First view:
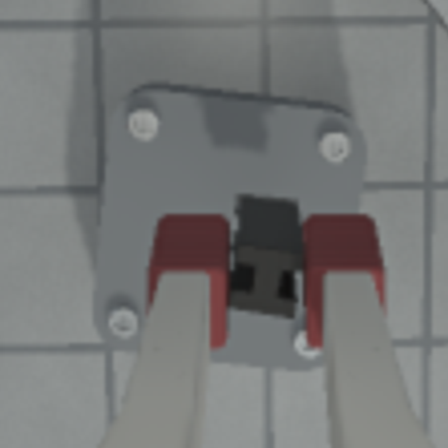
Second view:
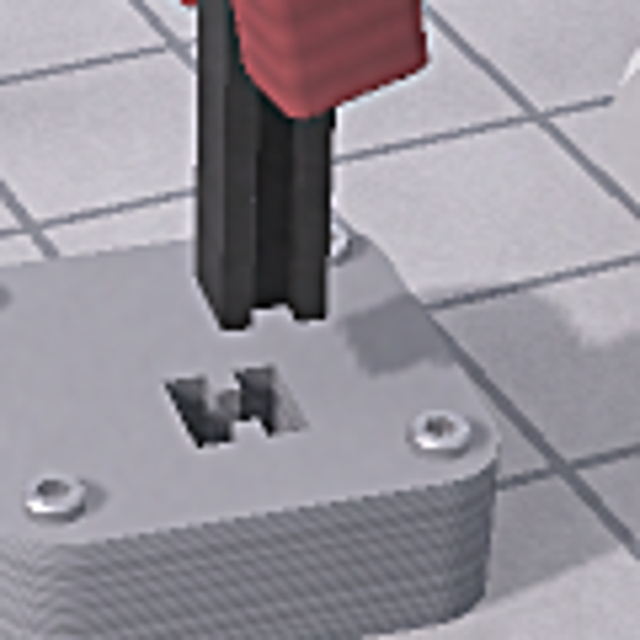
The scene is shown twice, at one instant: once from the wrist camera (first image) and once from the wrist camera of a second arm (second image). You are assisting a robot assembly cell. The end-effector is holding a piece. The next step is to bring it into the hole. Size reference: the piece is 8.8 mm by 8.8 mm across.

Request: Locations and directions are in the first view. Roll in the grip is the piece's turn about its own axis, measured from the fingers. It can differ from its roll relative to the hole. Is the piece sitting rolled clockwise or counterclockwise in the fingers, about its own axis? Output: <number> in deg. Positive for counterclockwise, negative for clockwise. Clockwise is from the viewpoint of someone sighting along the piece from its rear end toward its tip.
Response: -10
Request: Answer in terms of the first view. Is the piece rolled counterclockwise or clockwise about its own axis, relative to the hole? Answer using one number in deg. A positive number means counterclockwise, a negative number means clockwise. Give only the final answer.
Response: -3
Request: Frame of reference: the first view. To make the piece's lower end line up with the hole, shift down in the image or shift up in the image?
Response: Down
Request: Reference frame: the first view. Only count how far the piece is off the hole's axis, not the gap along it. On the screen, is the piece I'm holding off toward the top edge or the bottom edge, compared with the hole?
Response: top
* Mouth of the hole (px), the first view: [263, 226]
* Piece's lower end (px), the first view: [265, 226]
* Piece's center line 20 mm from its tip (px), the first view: [266, 254]
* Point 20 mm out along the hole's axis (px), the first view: [266, 252]
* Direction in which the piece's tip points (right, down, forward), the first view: [0.00, -0.21, 0.98]
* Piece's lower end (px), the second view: [260, 299]
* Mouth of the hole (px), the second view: [236, 405]
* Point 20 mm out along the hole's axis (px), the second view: [243, 189]
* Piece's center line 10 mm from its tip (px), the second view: [263, 187]
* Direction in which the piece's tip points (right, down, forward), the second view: [0.00, 0.72, 0.69]
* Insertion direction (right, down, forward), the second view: [-0.01, 0.71, 0.71]
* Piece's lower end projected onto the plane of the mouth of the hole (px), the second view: [256, 401]
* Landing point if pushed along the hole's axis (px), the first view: [264, 215]
